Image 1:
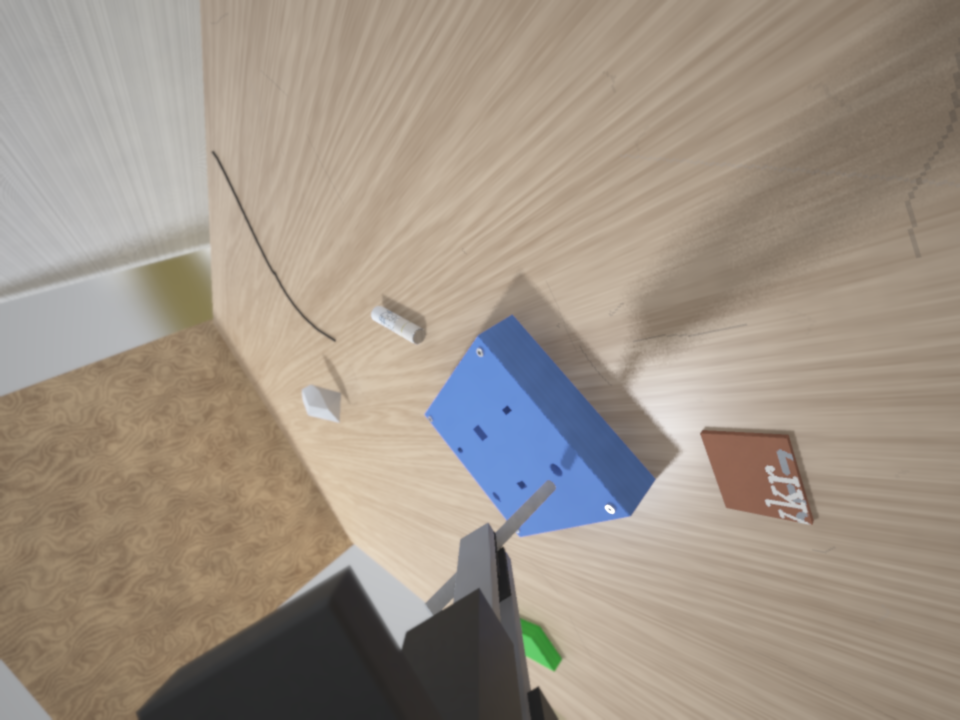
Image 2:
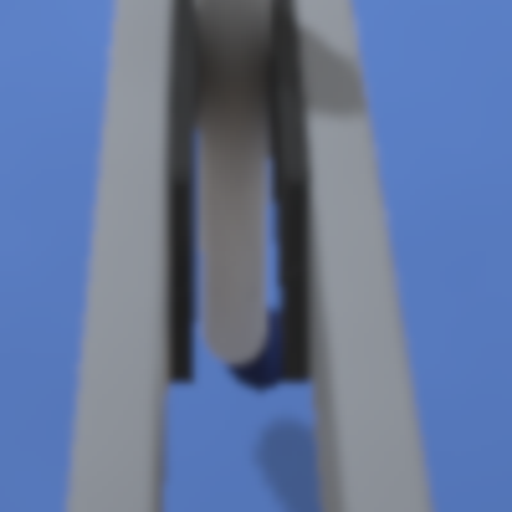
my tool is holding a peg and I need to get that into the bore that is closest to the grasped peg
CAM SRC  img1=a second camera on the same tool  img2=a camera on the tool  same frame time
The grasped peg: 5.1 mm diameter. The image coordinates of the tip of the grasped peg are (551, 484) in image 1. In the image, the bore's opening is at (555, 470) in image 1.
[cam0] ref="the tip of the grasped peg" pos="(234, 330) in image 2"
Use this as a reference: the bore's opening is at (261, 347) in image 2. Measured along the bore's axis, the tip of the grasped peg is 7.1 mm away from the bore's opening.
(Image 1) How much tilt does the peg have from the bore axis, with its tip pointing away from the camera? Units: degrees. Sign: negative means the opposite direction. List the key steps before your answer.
If it were straight, the peg would be seen about 60° from end-on
It's seen about 59° from end-on
Its rear end leans 60 - 59 = 1° closer to the camera, so its tip points farther from the camera
So: 1

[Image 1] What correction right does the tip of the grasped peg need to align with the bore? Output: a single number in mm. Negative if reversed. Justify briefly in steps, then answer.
Tip at (551, 484), bore at (555, 470)
Gap along the axis ≈ 7.1 mm
Pushed straight in, it lands at (561, 474)
Its miss has a component of 6.5 px right
Scale that way ≈ 2.48 px/mm
Offset = 6.5 / 2.48 = 2.6 mm
So: -2.6

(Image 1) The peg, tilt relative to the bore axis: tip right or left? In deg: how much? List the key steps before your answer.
Tip at (551, 484)
50 mm back along its center line: (463, 575)
If it were straight, that would be at (466, 578)
The difference has a component of 3.9 px left
At about 3.13 px/mm, that's 3.9 / 3.13 = 1.2 mm
Its rear end leans asin(1.2 / 50) = 1° that way, so its tip points right
So: right, 1°

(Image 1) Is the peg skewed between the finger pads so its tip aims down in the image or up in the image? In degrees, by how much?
up, 1°

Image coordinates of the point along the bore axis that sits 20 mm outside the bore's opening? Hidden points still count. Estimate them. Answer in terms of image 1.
(527, 501)

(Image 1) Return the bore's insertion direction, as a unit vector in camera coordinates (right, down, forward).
[0.69, -0.46, 0.56]

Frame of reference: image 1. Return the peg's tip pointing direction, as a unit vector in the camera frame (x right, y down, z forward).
[0.71, -0.44, 0.56]

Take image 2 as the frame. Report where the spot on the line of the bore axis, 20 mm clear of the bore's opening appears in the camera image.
(256, 230)

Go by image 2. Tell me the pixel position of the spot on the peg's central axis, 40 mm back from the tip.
(233, 60)

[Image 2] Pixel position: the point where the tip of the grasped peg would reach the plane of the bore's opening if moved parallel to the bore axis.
(236, 370)

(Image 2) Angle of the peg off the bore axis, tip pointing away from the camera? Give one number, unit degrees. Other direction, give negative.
0

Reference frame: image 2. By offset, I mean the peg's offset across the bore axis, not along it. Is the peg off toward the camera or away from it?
toward
